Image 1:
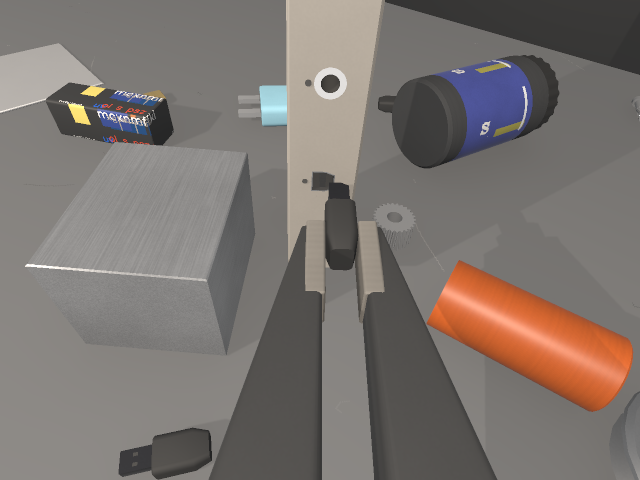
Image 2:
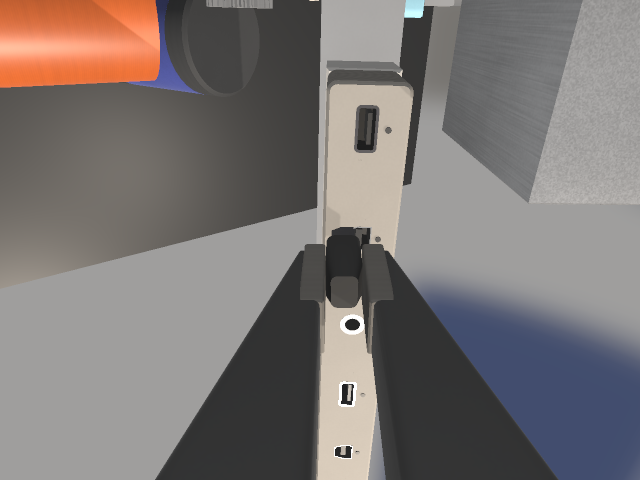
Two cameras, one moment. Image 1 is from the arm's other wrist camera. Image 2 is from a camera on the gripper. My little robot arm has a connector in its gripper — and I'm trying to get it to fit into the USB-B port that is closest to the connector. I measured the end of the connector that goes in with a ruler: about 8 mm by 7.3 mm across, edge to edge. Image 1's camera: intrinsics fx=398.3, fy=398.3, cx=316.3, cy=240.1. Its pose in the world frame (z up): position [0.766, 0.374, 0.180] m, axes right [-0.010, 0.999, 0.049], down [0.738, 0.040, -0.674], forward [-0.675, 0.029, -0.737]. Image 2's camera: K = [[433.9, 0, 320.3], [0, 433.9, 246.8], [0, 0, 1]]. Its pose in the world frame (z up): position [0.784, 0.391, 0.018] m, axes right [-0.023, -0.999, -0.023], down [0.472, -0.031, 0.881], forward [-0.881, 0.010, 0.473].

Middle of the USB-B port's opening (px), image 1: (322, 181)
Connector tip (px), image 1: (338, 190)
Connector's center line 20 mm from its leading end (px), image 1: (340, 229)
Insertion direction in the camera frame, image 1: [0.01, -0.74, 0.68]
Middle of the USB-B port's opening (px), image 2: (358, 238)
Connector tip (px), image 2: (342, 237)
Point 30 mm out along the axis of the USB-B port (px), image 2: (364, 286)
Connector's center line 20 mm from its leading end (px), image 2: (343, 267)
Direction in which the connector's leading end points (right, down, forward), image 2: [0.03, -0.47, 0.88]
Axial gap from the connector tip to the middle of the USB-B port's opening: 0.28 cm
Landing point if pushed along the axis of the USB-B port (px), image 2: (342, 233)
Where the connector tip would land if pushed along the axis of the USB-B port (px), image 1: (338, 185)
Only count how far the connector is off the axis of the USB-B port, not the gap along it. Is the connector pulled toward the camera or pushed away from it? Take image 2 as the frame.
pulled
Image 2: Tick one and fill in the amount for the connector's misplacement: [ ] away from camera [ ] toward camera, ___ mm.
Toward camera, 2.4 mm
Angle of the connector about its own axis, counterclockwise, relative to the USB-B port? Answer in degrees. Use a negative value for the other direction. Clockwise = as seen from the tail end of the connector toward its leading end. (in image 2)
+2
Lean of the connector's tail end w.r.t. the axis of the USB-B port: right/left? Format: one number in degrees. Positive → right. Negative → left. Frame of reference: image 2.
0
